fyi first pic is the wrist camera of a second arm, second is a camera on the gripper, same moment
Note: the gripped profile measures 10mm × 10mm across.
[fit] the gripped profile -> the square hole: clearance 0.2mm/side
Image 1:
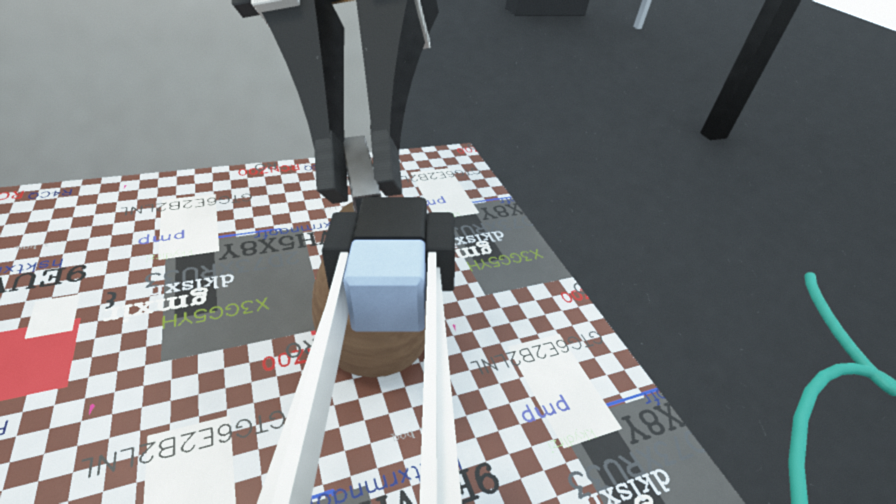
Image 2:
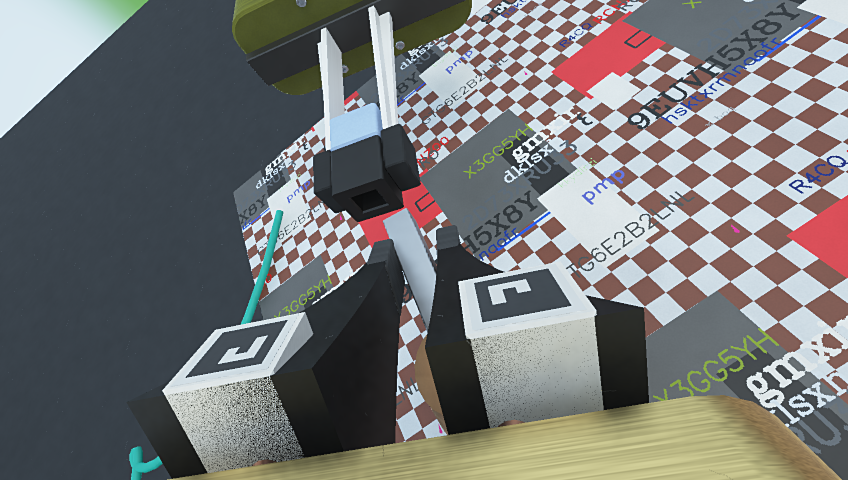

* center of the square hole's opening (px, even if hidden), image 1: [395, 223]
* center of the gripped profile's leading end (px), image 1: [368, 206]
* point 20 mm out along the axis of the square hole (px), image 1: [399, 192]
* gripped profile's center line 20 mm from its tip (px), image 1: [361, 178]
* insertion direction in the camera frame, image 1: [0.00, 0.61, -0.79]
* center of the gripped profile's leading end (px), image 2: [399, 221]
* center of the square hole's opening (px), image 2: [369, 201]
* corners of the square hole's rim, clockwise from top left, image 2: [350, 198], [375, 190], [387, 204], [363, 212]
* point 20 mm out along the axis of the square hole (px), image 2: [373, 247]
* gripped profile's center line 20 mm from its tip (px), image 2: [418, 265]
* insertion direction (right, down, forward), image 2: [-0.13, -0.86, 0.49]
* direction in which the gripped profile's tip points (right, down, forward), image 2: [-0.34, -0.77, 0.54]
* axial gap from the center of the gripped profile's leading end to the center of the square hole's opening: 1.19 cm
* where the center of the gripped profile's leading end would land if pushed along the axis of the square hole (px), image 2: [396, 194]
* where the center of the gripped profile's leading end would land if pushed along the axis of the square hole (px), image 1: [364, 226]
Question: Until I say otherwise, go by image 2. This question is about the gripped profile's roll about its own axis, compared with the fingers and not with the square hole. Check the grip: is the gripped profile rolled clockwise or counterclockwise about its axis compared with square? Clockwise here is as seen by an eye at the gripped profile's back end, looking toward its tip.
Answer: counterclockwise
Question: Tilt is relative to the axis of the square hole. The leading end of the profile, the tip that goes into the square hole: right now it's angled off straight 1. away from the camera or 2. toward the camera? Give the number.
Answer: 1
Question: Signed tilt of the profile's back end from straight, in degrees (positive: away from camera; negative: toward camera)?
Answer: -5.7°
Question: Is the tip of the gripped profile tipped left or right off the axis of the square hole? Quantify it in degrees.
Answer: 12.7° left
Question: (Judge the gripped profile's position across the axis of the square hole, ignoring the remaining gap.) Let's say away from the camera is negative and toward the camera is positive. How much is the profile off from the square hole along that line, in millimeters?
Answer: +2.8 mm
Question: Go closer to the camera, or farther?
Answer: Farther.
